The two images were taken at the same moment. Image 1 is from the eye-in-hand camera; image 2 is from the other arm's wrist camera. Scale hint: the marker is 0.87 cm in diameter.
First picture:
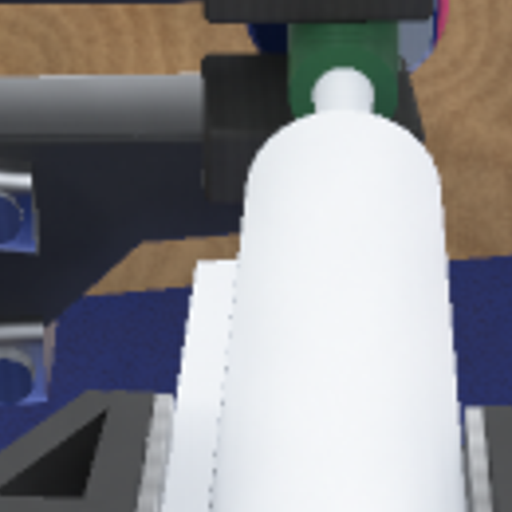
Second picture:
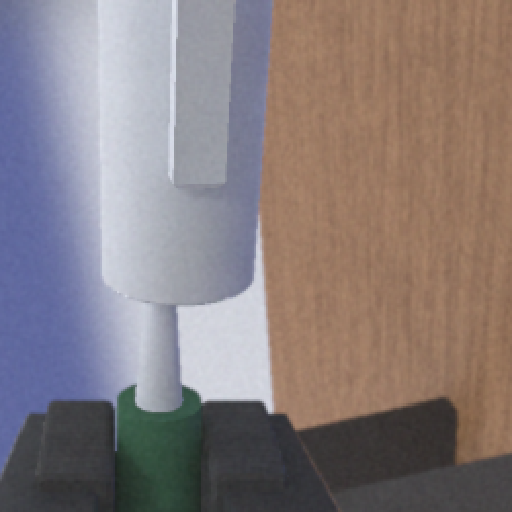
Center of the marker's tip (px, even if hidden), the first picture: [342, 167]
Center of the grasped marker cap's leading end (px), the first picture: [343, 194]
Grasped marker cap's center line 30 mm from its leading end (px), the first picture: [338, 484]
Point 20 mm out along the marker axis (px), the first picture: [339, 338]
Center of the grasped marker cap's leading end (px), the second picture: [178, 277]
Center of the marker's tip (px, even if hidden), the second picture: [161, 290]
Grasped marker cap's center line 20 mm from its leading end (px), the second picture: [185, 23]
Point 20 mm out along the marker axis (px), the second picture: [165, 39]
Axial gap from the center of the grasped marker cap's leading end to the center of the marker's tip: 1 mm
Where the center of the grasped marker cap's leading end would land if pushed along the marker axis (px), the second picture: [177, 289]
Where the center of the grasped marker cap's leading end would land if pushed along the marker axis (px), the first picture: [343, 186]

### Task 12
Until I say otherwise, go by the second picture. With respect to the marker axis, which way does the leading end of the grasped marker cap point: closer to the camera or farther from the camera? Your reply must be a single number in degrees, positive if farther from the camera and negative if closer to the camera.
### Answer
0
